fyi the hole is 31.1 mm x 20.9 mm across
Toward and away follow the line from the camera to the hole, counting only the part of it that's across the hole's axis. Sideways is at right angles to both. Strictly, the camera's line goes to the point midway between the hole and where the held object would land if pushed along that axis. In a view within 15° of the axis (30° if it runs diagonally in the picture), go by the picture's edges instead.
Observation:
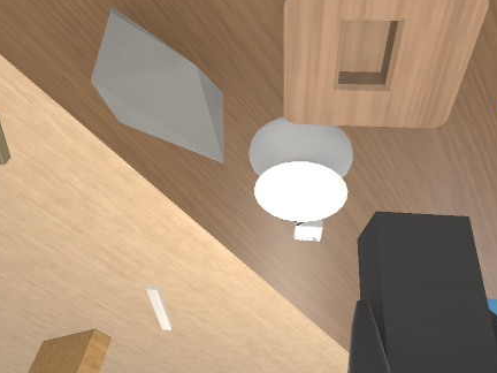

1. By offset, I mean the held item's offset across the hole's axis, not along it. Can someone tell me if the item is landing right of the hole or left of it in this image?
It's landing left of it.
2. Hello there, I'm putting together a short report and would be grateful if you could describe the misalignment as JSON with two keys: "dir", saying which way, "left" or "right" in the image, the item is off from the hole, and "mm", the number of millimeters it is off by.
{"dir": "left", "mm": 3}
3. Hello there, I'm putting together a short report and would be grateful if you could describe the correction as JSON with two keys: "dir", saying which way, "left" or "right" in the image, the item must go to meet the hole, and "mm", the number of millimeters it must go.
{"dir": "right", "mm": 3}
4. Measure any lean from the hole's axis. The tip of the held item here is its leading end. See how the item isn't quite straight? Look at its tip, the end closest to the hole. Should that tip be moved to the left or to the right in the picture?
Left
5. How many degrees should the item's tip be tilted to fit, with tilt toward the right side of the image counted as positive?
-8°
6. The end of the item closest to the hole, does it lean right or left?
It leans right.
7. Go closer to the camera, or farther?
Closer.
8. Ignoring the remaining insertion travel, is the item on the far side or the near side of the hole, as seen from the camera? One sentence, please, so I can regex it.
It is on the far side.
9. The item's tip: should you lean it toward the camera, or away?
away
